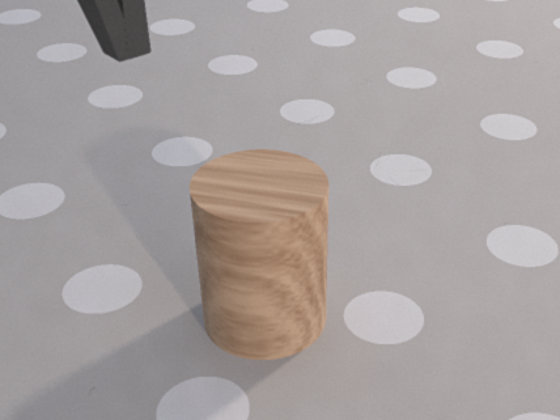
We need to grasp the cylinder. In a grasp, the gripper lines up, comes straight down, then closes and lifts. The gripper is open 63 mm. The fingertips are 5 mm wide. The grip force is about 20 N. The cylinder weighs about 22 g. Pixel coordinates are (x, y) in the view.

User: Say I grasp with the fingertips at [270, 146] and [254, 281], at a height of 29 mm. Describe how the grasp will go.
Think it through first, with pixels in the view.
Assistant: Way in: clear.
The fingers overlap it by 14 mm from their tips.
Width at the pads: 32 mm
Once gripped, the pads press on it head-on.
Weight: about 22 g
Center of mass: [262, 254], 0 mm horizontally from the middle of where it's gripped
The pads can hold that.
Answer: It's held firmly, and lifts cleanly.
